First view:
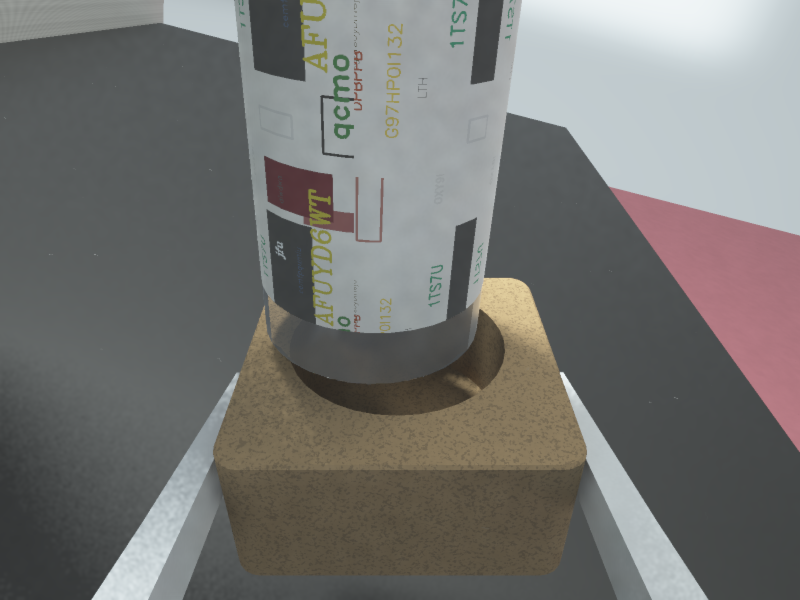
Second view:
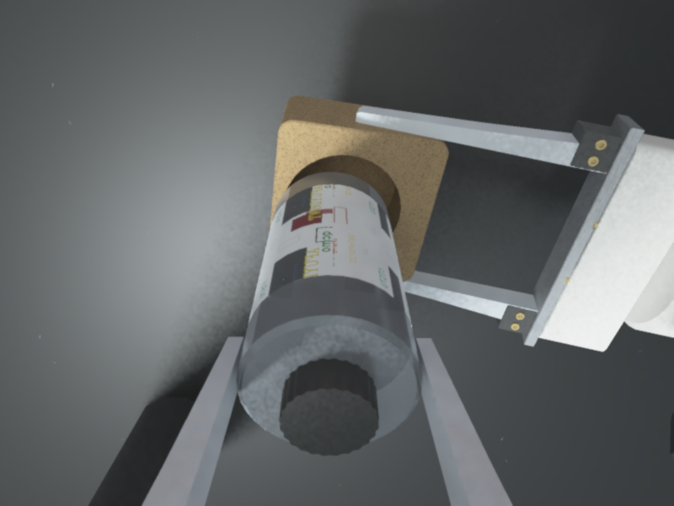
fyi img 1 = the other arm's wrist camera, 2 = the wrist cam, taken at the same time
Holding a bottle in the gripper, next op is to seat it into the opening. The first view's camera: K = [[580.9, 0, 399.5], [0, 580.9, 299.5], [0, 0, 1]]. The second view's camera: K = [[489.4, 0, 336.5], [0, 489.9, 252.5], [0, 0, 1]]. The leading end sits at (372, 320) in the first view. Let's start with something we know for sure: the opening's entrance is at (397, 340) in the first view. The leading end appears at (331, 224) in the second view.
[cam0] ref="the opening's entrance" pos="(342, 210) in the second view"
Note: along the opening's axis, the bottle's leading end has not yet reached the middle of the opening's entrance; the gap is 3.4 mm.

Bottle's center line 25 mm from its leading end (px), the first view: (373, 242)
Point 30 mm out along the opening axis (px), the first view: (396, 245)
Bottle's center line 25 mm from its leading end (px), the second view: (330, 249)
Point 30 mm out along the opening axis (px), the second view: (342, 241)
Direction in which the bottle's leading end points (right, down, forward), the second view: [-0.01, -0.52, 0.85]
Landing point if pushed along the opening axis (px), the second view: (331, 221)
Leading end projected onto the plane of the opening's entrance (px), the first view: (372, 330)
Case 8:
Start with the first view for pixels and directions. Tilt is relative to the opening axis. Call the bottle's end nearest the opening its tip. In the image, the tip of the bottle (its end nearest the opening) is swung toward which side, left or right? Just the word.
left
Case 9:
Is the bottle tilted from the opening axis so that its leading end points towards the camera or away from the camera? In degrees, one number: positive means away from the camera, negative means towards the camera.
0
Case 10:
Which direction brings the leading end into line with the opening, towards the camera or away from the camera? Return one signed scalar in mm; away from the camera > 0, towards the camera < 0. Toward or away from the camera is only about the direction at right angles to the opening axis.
-4.9
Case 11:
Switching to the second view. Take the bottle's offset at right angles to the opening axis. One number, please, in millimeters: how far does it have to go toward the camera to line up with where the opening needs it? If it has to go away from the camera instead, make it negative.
+6.3 mm
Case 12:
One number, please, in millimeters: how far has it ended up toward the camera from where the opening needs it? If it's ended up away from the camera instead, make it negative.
-6.3 mm
